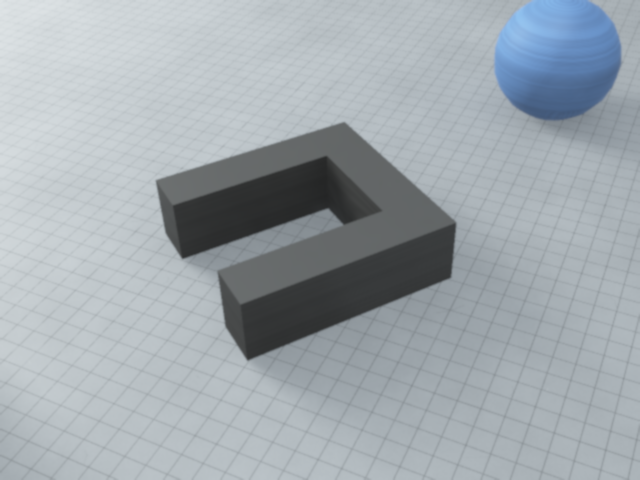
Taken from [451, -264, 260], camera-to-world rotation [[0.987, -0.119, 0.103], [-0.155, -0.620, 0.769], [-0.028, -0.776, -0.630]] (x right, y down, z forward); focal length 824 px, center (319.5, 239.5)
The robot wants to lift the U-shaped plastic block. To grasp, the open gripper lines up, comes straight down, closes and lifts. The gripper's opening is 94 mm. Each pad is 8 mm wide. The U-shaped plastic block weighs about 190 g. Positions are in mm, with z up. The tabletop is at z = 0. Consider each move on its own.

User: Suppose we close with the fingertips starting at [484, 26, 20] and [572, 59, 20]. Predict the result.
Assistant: It's held firmly, and lifts cleanly.

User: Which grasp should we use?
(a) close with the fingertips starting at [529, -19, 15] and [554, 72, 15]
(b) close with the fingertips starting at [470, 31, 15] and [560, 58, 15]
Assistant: (b)

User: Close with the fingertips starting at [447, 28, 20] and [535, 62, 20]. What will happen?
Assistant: It's held firmly, and lifts cleanly.
